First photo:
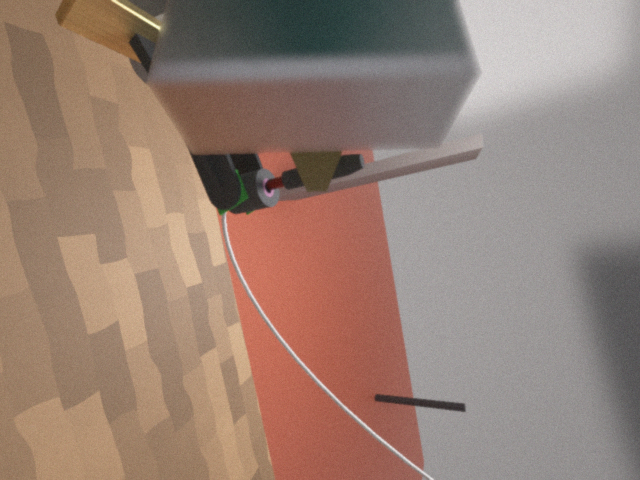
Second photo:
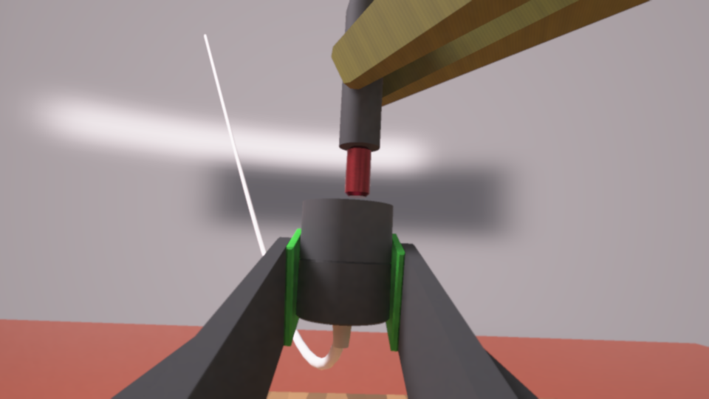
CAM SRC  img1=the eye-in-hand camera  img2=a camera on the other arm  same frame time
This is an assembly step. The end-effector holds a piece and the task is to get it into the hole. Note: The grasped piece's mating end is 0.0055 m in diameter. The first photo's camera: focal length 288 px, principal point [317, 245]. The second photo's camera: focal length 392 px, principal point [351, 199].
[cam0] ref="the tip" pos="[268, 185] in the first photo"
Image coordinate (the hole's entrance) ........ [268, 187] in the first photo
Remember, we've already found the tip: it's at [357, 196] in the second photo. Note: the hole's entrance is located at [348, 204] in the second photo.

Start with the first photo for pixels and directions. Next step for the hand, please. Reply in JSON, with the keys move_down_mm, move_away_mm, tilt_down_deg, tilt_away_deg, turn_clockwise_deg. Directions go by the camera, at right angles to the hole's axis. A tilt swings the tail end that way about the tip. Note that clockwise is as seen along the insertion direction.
{"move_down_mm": 1.2, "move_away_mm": 1.6, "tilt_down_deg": 0, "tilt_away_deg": 0, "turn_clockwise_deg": 0}
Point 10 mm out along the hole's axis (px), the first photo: [284, 183]
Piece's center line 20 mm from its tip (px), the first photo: [302, 176]
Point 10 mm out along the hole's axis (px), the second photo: [350, 160]
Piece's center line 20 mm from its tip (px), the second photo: [361, 108]
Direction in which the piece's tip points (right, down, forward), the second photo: [-0.05, 0.99, -0.13]
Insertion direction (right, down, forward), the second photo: [-0.05, 0.99, -0.13]
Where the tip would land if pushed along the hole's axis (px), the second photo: [356, 204]
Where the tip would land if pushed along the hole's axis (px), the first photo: [265, 185]
